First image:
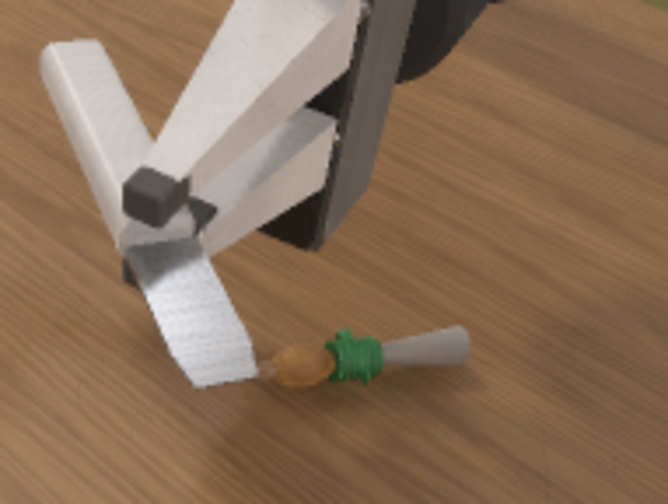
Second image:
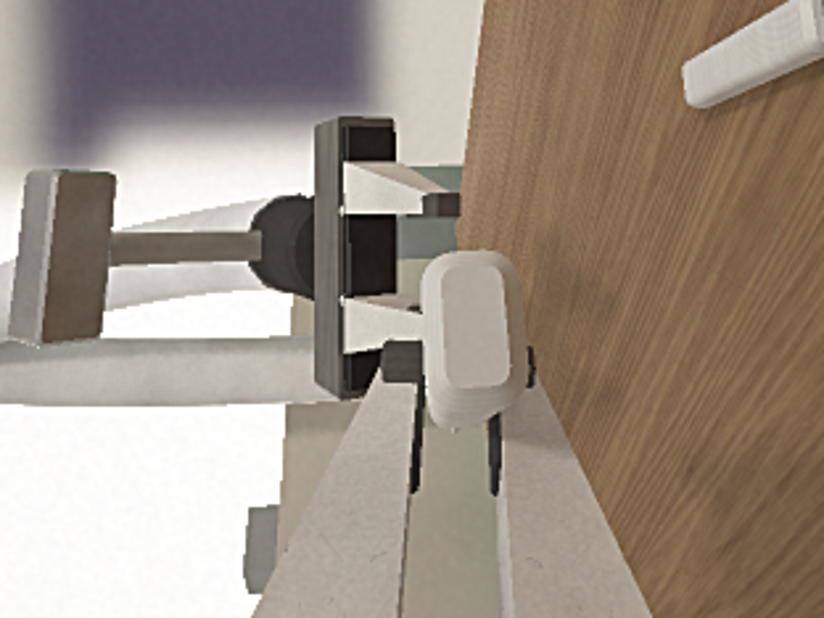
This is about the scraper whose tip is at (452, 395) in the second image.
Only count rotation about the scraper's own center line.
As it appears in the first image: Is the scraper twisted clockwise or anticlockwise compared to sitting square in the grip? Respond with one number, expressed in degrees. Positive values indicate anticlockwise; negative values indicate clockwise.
-6

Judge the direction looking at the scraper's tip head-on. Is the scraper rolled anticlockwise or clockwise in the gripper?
clockwise

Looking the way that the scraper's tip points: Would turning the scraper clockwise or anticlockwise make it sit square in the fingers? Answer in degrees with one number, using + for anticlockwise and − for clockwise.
-6

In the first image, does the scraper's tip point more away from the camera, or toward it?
toward

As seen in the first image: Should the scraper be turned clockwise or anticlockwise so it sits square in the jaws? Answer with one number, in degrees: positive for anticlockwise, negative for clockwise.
6
